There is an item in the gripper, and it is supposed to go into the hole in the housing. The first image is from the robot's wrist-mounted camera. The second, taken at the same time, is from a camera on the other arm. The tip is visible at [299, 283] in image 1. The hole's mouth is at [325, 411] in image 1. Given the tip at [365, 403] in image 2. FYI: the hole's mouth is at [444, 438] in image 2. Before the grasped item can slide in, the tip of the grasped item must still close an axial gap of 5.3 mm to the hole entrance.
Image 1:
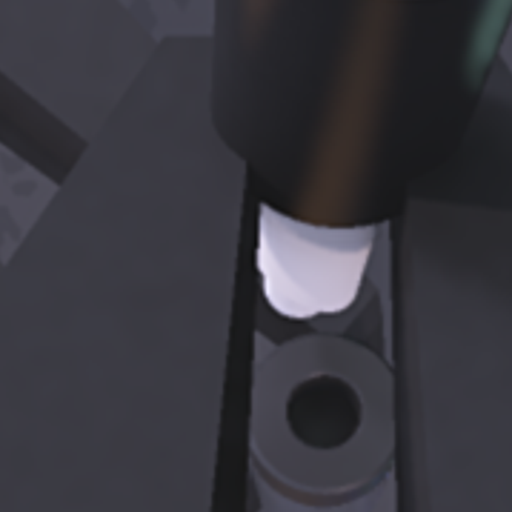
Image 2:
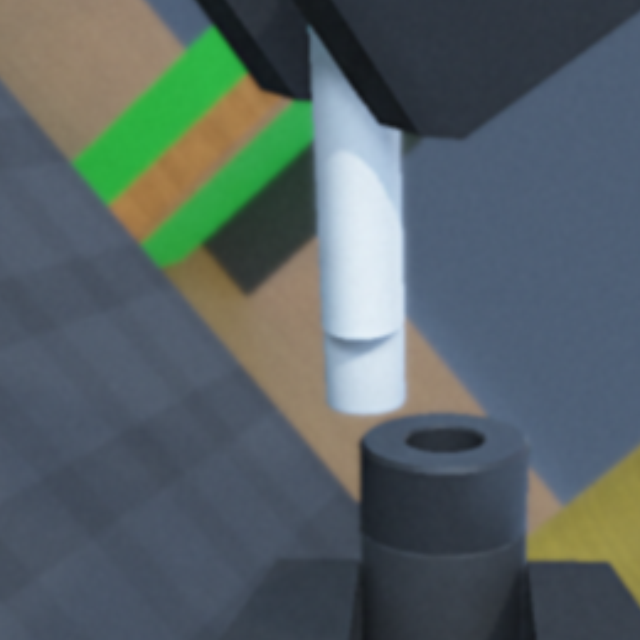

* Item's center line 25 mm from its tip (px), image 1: [320, 188]
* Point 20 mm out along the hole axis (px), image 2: [446, 176]
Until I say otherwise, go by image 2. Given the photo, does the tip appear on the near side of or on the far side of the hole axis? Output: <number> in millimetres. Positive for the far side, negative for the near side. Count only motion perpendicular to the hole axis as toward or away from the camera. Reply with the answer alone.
-7.4
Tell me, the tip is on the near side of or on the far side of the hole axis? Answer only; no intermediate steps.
Near side
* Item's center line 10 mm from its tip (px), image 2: [361, 264]
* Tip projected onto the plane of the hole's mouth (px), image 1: [297, 300]
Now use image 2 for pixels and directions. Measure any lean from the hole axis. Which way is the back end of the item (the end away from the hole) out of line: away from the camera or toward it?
Away from the camera
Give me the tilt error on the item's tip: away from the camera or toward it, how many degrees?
Toward the camera, 2°
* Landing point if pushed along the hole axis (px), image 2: [366, 472]
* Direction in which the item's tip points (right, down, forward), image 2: [0.01, 0.92, 0.40]
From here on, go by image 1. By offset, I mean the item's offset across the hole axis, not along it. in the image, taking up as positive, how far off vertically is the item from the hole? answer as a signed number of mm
+9.1 mm
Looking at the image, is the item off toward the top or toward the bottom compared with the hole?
It's off toward the top of the image.
